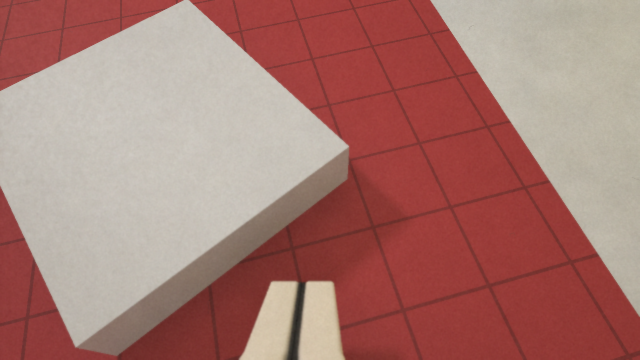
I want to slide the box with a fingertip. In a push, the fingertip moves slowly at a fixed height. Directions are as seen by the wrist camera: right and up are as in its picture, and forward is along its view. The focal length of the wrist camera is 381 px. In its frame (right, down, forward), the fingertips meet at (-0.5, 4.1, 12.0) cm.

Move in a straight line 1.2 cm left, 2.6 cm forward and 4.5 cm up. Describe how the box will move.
It slides, and turns counterclockwise by about 15° (seen from above).

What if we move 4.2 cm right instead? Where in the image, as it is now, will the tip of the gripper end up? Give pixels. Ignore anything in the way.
(436, 308)
